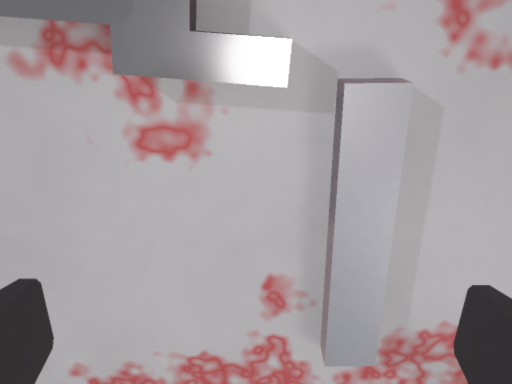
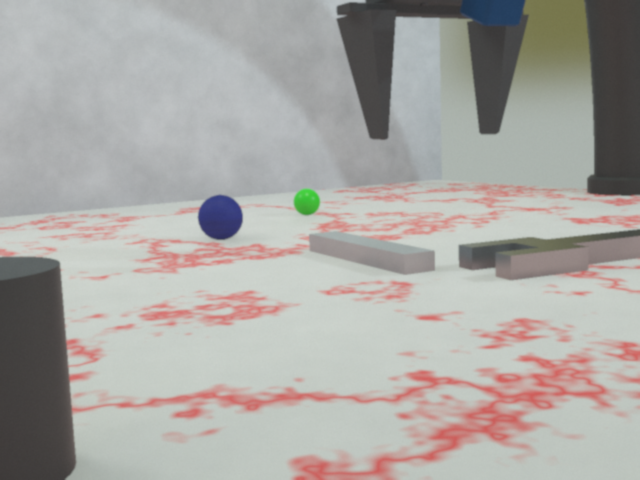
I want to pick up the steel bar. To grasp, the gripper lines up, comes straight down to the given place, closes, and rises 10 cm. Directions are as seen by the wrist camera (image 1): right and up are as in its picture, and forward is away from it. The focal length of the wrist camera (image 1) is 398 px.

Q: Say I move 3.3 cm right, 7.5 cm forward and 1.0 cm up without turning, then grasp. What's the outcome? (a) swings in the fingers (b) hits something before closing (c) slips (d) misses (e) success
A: e

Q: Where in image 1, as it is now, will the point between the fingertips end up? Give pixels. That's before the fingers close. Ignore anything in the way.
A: [338, 230]

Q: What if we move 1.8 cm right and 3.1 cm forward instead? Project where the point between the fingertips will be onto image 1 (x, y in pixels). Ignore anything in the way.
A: [316, 280]

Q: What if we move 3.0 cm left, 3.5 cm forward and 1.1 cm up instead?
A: [154, 240]
